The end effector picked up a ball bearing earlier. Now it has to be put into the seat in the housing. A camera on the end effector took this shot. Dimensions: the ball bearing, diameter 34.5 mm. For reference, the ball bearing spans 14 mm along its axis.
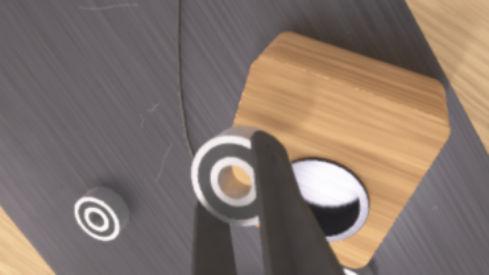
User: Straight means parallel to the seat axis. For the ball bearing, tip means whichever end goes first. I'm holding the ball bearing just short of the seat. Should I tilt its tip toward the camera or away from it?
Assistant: Toward the camera.
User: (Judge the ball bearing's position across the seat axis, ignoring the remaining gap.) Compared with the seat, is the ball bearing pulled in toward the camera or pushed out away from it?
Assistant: Pulled in
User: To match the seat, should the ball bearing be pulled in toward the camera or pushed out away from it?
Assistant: Pushed out
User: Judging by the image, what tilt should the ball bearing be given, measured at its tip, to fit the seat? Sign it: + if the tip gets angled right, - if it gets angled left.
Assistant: -7°
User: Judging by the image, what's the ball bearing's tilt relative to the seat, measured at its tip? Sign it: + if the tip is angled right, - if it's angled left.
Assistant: 7°
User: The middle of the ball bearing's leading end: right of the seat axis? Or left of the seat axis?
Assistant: Left
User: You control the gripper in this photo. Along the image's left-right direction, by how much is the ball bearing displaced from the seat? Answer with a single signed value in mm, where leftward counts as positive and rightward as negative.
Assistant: +29.5 mm
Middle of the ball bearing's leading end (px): (248, 169)
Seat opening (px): (316, 203)
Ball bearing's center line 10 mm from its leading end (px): (238, 178)
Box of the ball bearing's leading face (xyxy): [207, 125, 293, 210]
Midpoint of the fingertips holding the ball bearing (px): (237, 170)
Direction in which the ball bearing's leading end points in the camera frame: [0.49, -0.31, 0.81]
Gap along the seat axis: 2.27 cm
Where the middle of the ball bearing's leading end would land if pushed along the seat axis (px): (263, 142)
